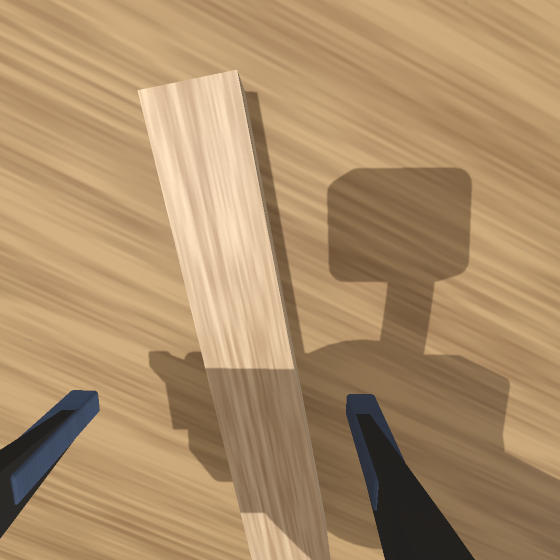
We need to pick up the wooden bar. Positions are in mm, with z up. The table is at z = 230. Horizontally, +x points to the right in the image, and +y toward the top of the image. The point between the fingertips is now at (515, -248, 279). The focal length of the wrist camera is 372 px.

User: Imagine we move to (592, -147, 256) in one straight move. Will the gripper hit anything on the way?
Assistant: No
